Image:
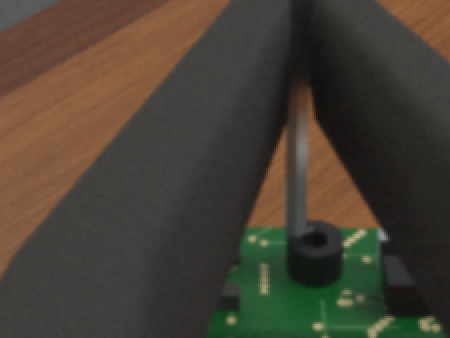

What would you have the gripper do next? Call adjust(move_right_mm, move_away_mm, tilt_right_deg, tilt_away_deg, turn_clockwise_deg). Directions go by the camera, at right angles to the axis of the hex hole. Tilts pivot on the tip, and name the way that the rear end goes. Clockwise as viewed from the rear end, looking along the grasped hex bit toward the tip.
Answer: adjust(3.2, 0.2, 0, 0, 1)
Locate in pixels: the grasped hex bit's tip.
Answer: (294, 230)
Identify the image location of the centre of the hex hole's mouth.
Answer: (315, 237)
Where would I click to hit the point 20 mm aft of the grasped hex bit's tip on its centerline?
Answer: (296, 115)
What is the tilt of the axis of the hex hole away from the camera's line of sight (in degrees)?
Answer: 53.1
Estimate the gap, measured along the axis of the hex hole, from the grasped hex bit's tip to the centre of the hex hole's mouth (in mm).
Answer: 1.3
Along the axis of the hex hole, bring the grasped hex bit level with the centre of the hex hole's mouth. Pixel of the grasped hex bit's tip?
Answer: (294, 237)
